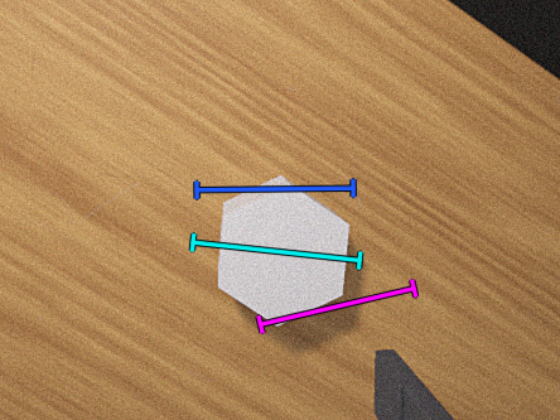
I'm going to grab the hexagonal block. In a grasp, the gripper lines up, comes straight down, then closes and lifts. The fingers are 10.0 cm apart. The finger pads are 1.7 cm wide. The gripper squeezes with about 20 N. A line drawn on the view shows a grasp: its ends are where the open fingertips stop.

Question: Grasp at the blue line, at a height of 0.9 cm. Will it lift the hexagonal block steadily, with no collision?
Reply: No.
